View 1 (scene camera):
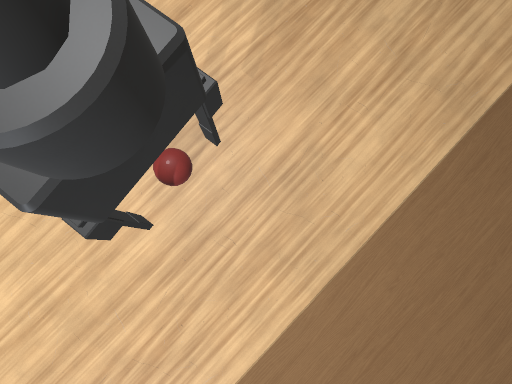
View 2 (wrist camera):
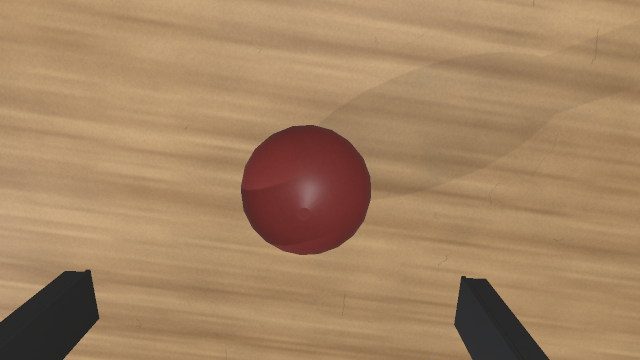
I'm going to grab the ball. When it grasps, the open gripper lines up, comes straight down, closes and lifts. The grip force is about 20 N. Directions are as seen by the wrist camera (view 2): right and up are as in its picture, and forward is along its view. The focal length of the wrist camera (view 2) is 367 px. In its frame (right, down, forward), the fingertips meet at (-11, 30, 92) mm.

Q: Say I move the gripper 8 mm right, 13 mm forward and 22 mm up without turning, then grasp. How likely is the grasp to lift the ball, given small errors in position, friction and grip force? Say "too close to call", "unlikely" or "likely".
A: likely

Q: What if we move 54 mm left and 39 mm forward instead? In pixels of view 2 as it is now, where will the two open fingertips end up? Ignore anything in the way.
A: (11, 260) and (266, 264)

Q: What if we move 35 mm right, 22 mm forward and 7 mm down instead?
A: (251, 294) and (542, 299)
